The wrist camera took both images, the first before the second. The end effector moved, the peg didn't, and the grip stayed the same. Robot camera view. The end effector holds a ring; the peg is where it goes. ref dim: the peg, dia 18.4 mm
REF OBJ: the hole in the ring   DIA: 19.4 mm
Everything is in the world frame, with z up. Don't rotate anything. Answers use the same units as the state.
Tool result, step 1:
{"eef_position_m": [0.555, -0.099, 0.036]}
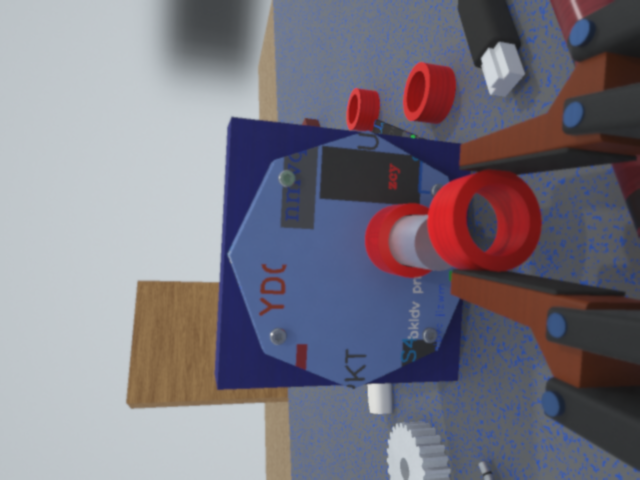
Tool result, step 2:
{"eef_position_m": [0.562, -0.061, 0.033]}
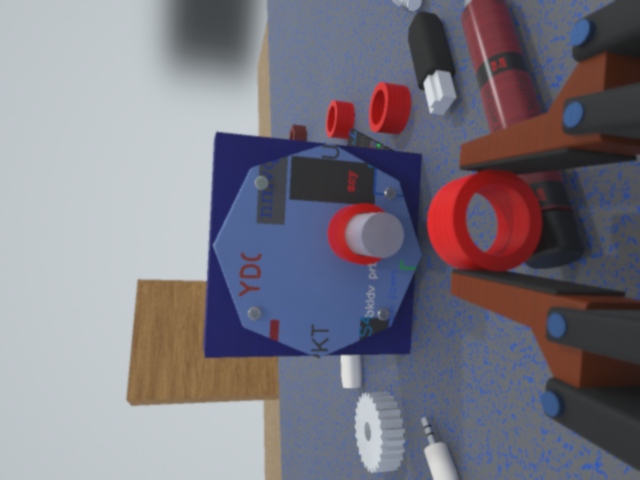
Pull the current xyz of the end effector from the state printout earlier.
[0.562, -0.061, 0.033]

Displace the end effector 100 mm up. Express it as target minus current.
[0.000, 0.000, 0.100]

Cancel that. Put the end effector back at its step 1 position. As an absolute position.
[0.555, -0.099, 0.036]
